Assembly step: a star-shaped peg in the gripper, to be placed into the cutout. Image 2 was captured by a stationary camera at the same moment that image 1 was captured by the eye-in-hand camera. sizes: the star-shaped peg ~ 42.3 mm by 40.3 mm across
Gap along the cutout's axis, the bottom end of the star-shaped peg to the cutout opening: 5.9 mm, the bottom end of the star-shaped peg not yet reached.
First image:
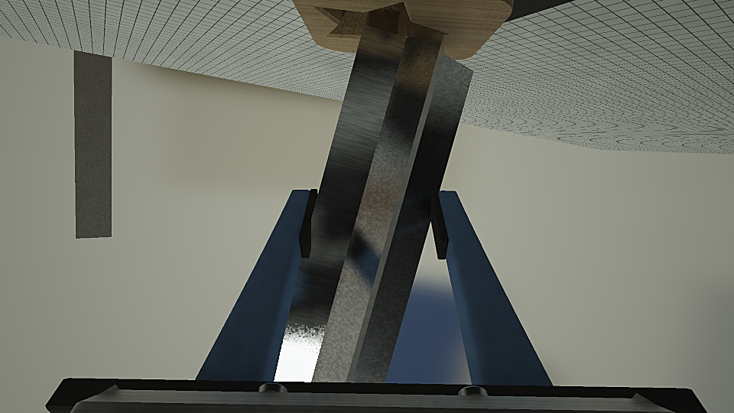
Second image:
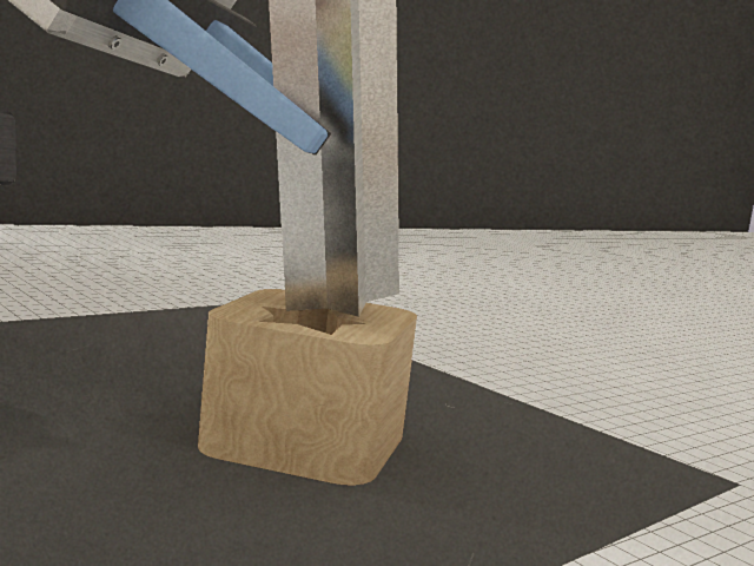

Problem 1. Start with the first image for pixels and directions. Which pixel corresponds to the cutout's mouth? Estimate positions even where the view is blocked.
[377, 28]

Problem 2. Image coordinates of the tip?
[413, 54]

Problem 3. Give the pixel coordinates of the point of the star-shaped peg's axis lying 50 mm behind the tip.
[375, 189]

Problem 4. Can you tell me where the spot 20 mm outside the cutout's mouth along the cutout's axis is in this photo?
[372, 88]

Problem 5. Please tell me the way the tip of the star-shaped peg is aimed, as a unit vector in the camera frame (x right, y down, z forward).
[0.27, -0.96, -0.04]

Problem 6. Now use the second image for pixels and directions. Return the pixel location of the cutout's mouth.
[309, 316]

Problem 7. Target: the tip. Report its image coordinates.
[337, 296]

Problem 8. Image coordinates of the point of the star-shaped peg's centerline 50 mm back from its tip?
[332, 158]

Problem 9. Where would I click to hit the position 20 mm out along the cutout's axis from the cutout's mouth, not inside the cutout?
[315, 260]

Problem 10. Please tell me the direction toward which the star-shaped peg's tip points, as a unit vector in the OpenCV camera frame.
[0.02, 0.94, 0.33]

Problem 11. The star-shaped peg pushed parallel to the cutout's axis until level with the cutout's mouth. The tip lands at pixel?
[335, 312]

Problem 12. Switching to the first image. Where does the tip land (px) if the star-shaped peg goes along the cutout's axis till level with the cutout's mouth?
[415, 36]

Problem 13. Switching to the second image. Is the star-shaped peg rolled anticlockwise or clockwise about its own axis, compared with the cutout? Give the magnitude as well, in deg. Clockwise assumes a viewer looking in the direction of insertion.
0°

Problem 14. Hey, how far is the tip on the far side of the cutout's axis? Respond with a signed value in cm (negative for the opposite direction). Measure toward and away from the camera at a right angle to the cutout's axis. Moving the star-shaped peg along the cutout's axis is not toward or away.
+1.1

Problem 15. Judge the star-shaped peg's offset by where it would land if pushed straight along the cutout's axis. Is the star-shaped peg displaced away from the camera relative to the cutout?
Yes

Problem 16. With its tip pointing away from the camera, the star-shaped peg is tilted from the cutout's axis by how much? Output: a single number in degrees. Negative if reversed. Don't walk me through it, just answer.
+9

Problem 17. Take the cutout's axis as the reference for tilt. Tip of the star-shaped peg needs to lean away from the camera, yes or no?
No

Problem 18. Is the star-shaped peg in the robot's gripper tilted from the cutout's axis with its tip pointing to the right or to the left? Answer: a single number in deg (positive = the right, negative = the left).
+8

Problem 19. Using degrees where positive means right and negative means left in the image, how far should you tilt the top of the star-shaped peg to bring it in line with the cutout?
8°

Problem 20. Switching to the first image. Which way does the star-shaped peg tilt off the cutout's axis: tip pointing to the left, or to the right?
right

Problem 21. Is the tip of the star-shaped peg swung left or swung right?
It's swung right.
